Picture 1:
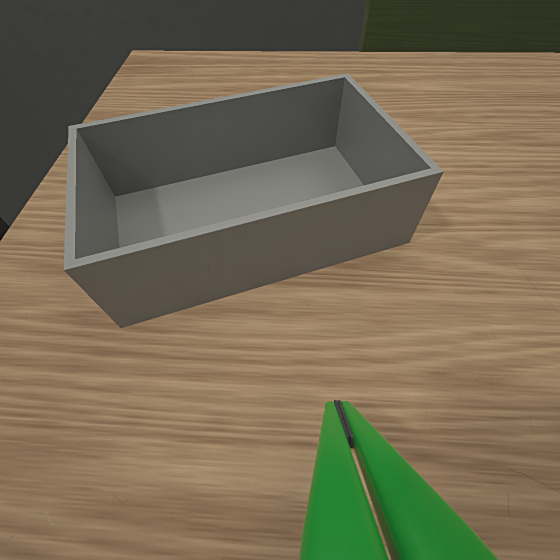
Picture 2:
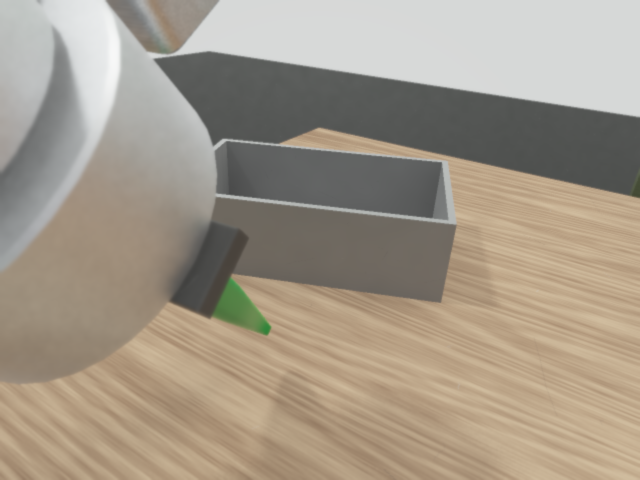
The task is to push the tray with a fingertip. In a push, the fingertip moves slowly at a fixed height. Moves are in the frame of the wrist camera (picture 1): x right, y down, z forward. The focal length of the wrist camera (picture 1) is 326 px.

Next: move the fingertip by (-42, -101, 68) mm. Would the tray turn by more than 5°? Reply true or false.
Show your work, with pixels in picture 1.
The push goes from (337, 405) to (243, 183).
In picture 1, it goes mostly up.
The center of mass is at (247, 196). Projected to the push's height, it's at (246, 188).
The push's line passes through the center of mass.
Pushing up, through the center of mass, slides it with almost no turn.
Answer: false
